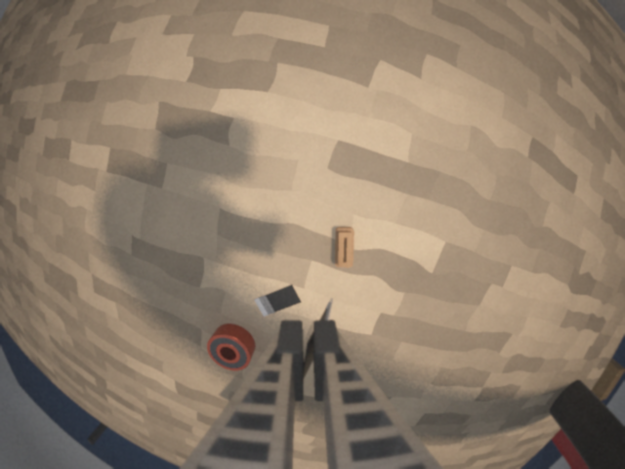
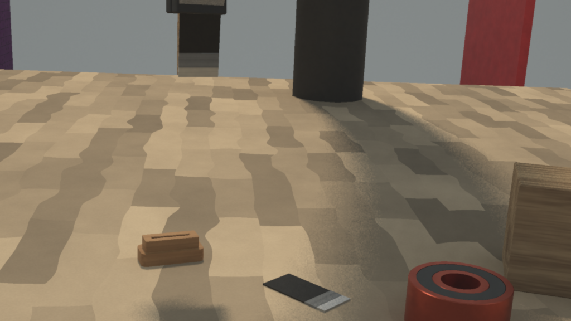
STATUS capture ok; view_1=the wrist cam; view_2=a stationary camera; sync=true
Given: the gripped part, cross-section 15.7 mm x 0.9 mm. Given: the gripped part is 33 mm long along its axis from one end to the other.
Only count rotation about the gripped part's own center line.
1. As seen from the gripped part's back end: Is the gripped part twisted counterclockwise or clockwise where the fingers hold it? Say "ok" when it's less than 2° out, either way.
clockwise

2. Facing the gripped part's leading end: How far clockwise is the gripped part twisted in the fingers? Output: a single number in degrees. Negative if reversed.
-8.0

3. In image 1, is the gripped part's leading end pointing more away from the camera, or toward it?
away

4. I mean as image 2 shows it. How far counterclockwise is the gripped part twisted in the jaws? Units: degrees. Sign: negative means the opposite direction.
-8.0
